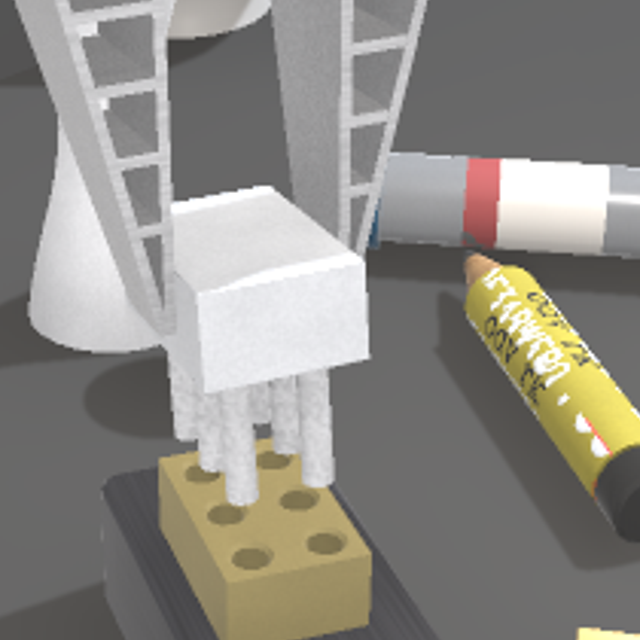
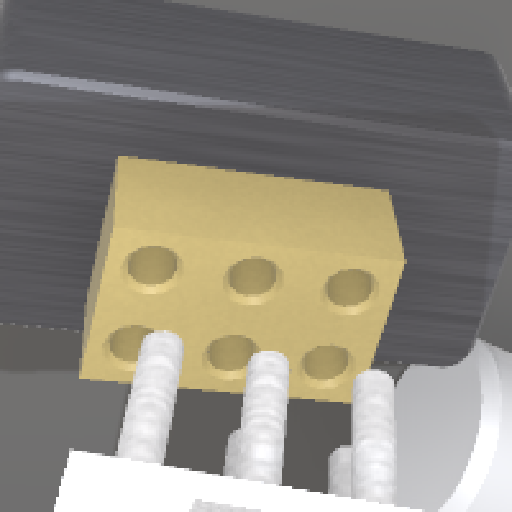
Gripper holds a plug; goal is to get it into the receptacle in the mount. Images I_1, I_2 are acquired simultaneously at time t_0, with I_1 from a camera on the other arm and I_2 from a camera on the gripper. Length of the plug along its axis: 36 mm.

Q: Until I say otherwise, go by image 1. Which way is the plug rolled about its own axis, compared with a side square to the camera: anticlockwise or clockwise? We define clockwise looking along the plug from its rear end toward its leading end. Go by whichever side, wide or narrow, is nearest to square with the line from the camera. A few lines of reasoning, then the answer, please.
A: Across its leading end, its midline runs from [205, 466] to [298, 445]
Square to the camera, that would run from [202, 459] to [302, 452]
So it's rolled about 19° anticlockwise
Answer: anticlockwise

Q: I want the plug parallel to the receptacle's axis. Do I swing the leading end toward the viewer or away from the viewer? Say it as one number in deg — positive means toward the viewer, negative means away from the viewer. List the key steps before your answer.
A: Leading end at [252, 456]
30 mm back along its center line: [238, 274]
If it were straight, that would be at [253, 284]
The difference has a component of 11.9 px away from the viewer
At about 3.29 px/mm, that's 11.9 / 3.29 = 3.6 mm
Its rear end leans asin(3.6 / 30) = 7° that way, so its leading end points toward the viewer
Answer: -7

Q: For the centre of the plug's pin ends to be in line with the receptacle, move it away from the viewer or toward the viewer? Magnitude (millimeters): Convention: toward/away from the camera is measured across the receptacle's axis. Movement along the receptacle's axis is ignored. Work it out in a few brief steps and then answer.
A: Image 1: leading end at [252, 456], receptacle at [261, 504]
Image 2: leading end at [258, 405], receptacle at [242, 320]
Let g be the gap along the axis, d the offset away from image 1's camera, and s the offset to the right in image 1
s ≈ -1.5 mm
In image 1 it looks 7.4 mm out along the axis: 0.82 g + 0.57 d = 7.4
In image 2 it looks 9.3 mm out along the axis: 0.68 g - 0.42 d - 0.6 s = 9.3
Solving: g = 10.8 mm, d = -2.5 mm
Answer: away, 2.5 mm
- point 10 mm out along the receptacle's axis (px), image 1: [261, 451]
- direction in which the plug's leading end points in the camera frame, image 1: [0.08, 0.92, 0.39]
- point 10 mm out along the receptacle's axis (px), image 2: [246, 383]
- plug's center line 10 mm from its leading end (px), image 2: [250, 478]
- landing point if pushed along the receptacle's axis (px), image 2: [253, 336]
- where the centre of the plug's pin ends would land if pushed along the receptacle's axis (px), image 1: [251, 513]

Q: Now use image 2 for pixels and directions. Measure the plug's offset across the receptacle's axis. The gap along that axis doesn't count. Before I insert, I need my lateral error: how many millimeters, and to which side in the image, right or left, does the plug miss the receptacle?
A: 1.2 mm, right
